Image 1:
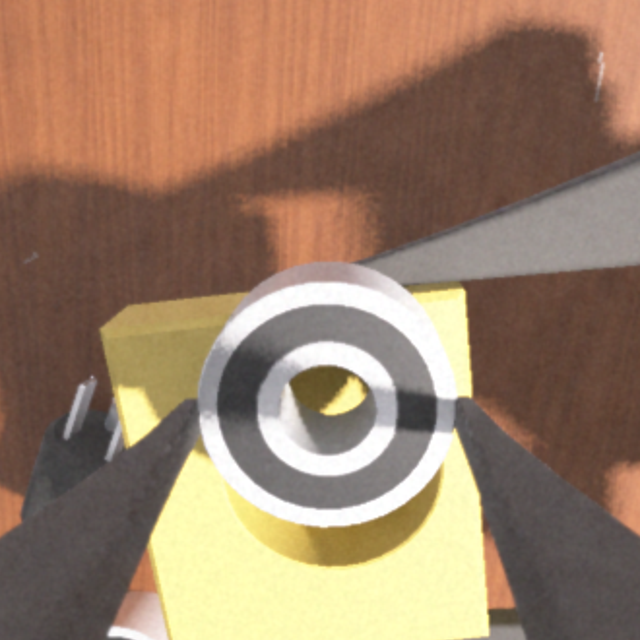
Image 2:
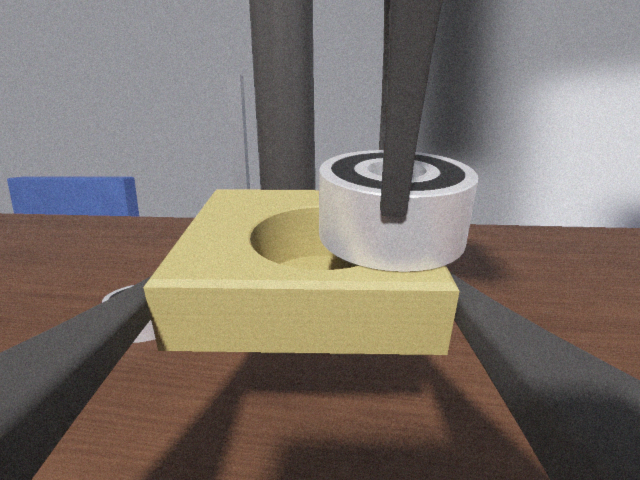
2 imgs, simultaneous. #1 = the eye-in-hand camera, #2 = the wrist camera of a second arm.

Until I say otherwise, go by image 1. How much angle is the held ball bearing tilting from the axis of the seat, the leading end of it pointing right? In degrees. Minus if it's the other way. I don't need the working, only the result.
0
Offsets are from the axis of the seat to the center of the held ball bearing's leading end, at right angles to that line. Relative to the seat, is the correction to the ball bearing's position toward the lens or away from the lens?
Away from the lens
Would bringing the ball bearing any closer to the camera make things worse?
Yes
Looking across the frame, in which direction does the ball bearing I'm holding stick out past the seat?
To the left.
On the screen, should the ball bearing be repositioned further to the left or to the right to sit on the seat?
It should be repositioned further to the right.
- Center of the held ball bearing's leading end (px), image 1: (330, 373)
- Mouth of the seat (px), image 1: (332, 472)
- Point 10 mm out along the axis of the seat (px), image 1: (331, 498)
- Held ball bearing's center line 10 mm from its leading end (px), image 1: (328, 393)
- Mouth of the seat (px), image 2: (321, 232)
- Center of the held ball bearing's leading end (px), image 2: (390, 234)
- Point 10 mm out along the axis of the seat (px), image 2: (322, 198)
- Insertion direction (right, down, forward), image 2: [0.00, 0.89, 0.45]
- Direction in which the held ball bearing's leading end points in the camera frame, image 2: [0.00, 0.89, 0.45]
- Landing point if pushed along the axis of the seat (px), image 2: (390, 236)
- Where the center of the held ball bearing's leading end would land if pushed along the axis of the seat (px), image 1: (330, 372)
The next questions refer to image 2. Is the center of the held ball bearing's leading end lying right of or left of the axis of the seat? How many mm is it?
18.5 mm right
